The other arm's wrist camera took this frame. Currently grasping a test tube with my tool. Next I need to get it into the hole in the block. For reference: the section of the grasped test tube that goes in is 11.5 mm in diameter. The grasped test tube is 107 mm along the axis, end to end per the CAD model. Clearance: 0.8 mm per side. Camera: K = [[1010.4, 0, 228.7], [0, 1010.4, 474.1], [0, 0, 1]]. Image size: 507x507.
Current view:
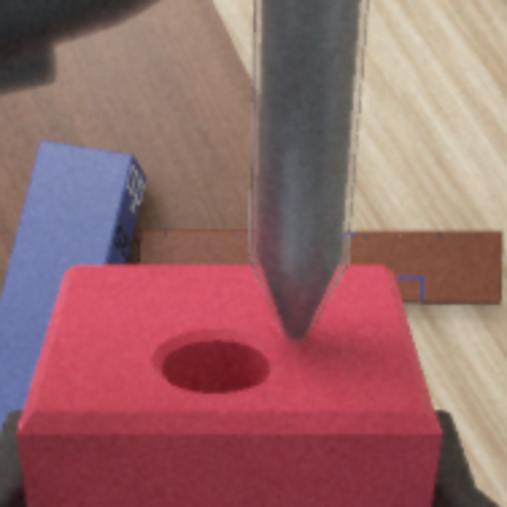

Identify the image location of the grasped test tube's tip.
[295, 339]
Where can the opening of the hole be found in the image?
[216, 359]
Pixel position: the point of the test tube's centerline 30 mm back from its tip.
[307, 85]
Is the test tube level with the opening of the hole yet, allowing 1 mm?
Yes
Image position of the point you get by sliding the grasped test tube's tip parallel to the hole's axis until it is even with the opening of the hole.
[295, 340]
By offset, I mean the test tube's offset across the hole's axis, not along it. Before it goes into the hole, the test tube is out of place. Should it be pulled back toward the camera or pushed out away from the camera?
Pulled back
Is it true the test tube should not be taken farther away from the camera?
Yes
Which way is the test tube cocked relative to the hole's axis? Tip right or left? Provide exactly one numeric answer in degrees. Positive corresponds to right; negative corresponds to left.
0
